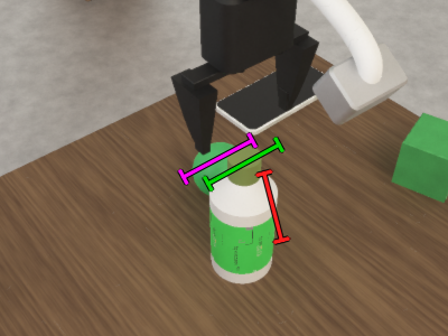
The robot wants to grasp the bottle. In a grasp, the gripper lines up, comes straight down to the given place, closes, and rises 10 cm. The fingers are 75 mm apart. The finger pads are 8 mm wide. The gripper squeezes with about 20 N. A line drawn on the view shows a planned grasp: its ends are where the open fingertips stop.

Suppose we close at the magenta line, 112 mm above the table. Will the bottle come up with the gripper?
No.
